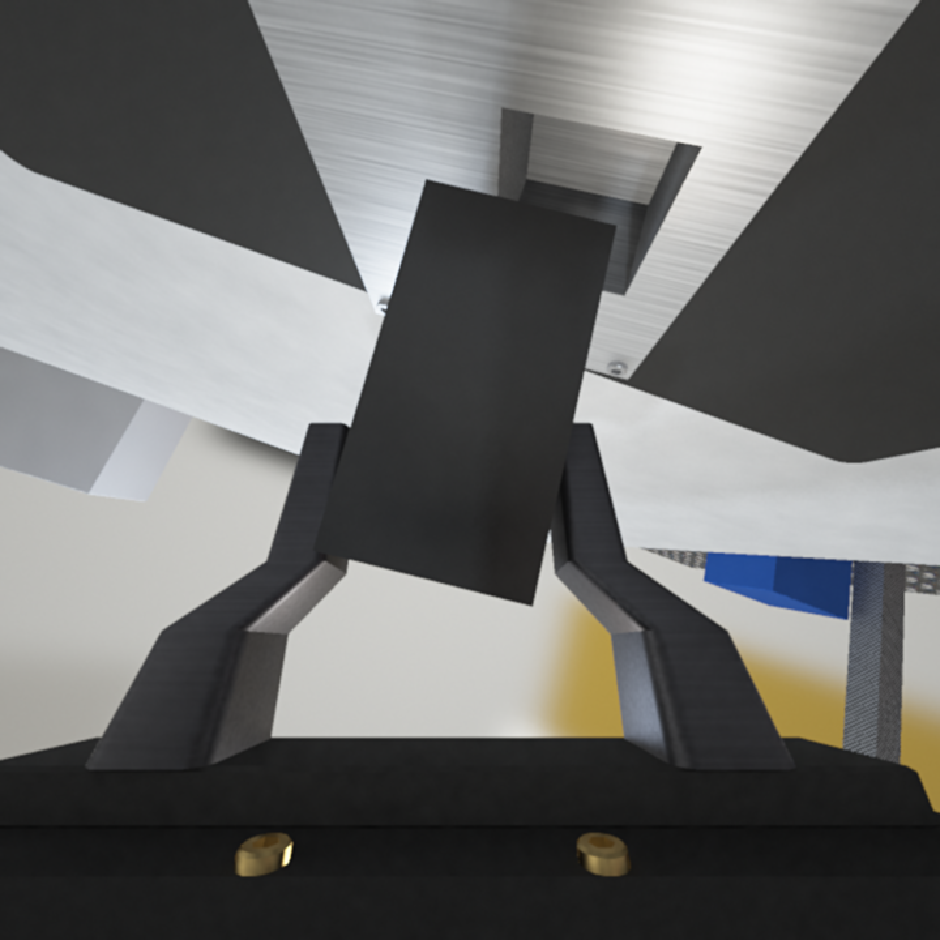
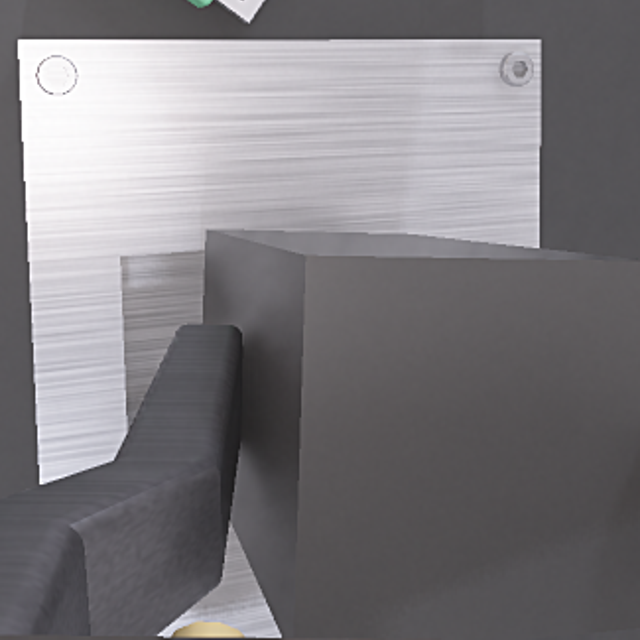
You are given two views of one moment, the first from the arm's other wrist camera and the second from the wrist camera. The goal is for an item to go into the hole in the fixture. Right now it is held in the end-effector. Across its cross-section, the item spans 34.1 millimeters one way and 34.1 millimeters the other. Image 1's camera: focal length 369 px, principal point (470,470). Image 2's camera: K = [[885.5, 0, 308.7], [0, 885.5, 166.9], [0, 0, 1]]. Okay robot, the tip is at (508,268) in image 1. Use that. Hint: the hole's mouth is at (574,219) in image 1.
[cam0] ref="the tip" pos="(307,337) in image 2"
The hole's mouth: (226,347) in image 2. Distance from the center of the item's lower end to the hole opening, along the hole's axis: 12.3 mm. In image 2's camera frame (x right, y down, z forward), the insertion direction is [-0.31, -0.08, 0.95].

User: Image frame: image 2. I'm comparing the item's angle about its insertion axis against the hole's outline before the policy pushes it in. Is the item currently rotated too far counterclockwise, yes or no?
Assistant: No.
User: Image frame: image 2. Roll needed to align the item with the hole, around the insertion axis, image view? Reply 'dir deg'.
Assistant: ccw 4.9
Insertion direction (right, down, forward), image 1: [0.31, -0.92, 0.24]
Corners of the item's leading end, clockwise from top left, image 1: (425,178), (616,225), (563,326), (438,295)
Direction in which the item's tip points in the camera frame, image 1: [0.24, -0.96, 0.13]
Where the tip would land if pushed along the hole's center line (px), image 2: (285,319)
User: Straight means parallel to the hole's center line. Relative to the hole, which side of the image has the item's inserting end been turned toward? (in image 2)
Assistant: Right
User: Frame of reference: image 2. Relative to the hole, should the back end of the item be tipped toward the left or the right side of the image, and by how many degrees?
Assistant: Toward the right side, 3.6 degrees
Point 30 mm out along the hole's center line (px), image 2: (273,406)
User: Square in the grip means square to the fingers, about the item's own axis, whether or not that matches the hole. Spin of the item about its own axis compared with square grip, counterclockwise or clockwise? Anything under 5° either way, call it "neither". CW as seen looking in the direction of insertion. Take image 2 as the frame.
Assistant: neither
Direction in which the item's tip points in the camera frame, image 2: [-0.24, 0.03, 0.97]
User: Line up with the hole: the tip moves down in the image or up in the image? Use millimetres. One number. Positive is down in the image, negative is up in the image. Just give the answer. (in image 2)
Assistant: 4
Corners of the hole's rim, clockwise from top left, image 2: (120,256), (319,241), (323,431), (128,459)
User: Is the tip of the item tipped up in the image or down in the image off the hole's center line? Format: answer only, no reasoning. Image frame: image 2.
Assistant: Down
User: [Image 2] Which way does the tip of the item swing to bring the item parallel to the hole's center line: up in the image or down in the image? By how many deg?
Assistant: Up, 6.5°
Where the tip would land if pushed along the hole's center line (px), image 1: (524,225)
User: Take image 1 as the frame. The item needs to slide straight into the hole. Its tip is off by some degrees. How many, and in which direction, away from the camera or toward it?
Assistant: 6.1 degrees, toward the camera.
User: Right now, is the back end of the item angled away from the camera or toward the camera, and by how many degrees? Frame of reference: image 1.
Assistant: Away from the camera, 6.1 degrees
